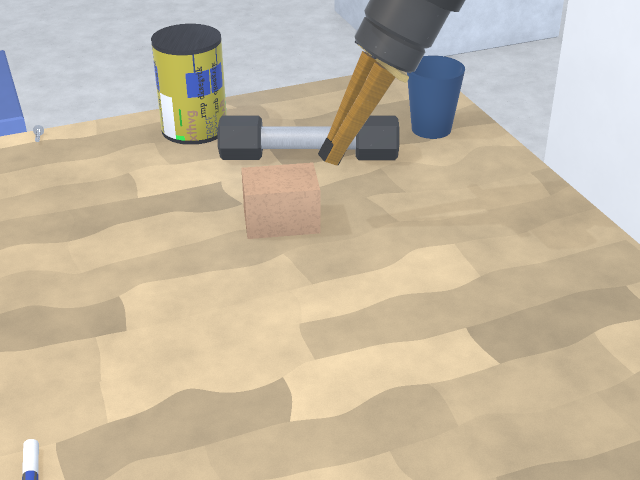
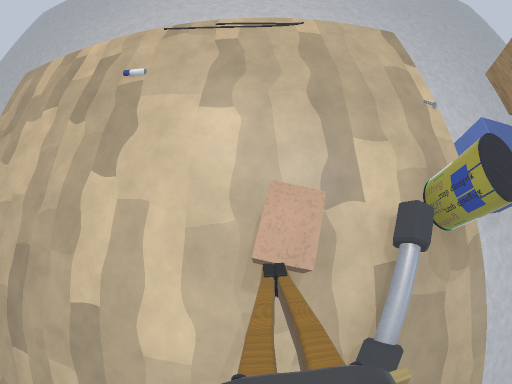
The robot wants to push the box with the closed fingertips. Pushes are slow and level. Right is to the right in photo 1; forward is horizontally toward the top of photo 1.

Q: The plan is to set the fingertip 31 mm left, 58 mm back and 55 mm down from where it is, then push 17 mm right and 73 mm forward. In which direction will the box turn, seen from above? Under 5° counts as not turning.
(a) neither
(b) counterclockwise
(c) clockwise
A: b
